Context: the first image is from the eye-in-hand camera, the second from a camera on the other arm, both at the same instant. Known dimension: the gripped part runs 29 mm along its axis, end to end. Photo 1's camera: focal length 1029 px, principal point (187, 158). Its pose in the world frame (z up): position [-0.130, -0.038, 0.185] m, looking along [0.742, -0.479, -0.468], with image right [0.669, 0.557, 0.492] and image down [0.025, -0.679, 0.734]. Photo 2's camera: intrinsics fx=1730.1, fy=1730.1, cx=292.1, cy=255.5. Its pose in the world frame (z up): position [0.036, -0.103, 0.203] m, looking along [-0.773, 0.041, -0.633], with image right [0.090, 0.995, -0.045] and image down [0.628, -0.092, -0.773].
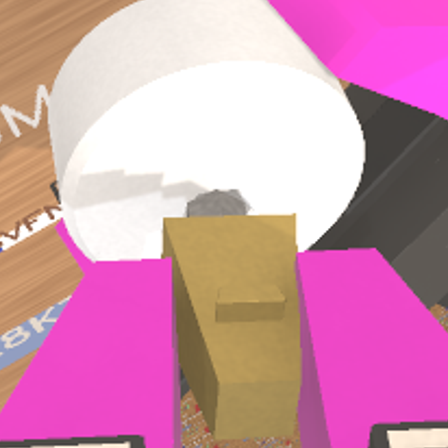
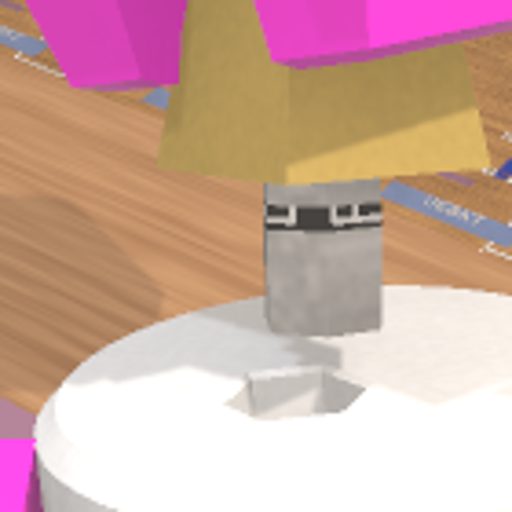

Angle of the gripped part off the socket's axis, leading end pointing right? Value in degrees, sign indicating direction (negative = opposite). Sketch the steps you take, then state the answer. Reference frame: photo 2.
Leading end at (323, 326)
10 mm back along its center line: (320, 156)
If it were straight, that would be at (310, 161)
The difference has a component of 10.3 px right
At about 17.37 px/mm, that's 10.3 / 17.37 = 0.6 mm
Its rear end leans asin(0.6 / 10) = 3° that way, so its leading end points left
=> -3

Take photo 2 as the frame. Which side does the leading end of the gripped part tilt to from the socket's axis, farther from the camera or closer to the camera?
Closer

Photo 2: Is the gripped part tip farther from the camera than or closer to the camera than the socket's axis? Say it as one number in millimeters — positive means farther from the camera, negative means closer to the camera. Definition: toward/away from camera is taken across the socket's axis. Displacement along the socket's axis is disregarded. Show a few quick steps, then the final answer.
Photo 2: leading end at (323, 326), socket at (294, 391)
Photo 1: leading end at (213, 214), socket at (217, 215)
Let g be the gap along the axis, d the offset away from photo 2's camera, and s the offset to the right in photo 2
s ≈ 2.0 mm
In photo 2 it looks 3.7 mm out along the axis: 0.93 g + 0.36 d = 3.7
In photo 1 it looks -0.2 mm out along the axis: 0.74 g - 0.52 d - 0.43 s = -0.2
Solving: g = 2.9 mm, d = 2.8 mm
=> 2.8
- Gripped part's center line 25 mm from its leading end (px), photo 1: (249, 375)
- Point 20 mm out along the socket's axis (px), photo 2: (266, 48)
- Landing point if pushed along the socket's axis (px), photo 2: (326, 371)
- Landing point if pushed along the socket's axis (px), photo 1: (208, 196)

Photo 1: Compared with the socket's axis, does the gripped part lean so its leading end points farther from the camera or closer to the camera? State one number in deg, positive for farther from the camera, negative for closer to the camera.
9

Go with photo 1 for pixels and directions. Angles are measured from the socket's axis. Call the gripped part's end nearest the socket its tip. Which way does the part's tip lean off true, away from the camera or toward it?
Away

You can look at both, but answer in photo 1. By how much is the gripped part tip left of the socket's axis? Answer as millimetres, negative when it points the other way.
0.3

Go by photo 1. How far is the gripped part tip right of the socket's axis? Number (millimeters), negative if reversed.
-0.3
